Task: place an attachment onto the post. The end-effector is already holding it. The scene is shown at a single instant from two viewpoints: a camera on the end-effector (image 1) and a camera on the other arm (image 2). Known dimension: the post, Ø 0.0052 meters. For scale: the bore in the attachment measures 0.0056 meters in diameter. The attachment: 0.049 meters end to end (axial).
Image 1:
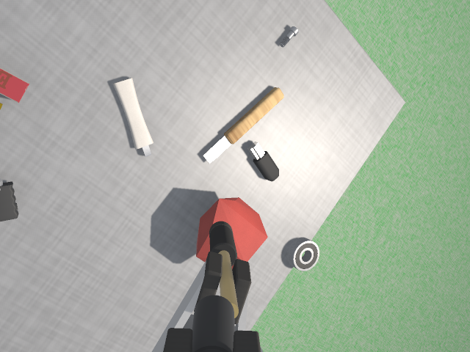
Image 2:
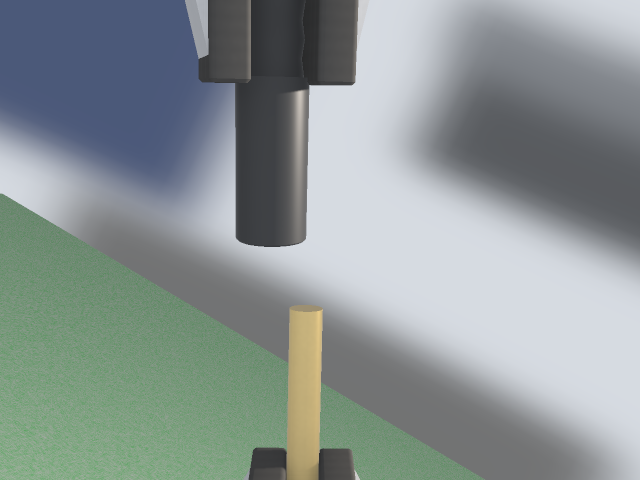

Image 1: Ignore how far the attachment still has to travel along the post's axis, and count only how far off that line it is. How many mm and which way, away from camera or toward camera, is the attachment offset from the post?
4.2 mm toward the camera.

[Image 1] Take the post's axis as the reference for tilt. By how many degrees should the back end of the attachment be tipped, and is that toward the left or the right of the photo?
2°, toward the right.

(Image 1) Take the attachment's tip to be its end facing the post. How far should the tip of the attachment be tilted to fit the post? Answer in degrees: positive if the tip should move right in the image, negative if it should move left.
-2°

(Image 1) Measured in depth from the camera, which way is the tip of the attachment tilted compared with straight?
Toward the camera

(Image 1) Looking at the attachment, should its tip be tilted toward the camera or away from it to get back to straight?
away

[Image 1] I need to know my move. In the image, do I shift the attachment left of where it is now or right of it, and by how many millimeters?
Right of it, 4.6 mm

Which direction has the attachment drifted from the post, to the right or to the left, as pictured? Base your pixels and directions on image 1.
It has drifted to the left.
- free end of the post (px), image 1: (230,311)
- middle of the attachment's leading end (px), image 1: (214,312)
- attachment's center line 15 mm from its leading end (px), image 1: (212,343)
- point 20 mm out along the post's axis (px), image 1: (233,341)
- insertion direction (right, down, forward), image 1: [-0.05, -0.11, 0.99]
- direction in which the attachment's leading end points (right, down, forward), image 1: [-0.01, -0.22, 0.97]
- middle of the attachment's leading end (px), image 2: (271,239)
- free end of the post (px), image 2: (306,308)
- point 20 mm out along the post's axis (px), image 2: (308,179)
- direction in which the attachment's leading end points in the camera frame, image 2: [-0.02, 0.97, 0.23]
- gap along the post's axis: 10.5 mm
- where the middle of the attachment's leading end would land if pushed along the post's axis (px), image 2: (270,304)
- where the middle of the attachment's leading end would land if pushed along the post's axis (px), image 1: (213,299)
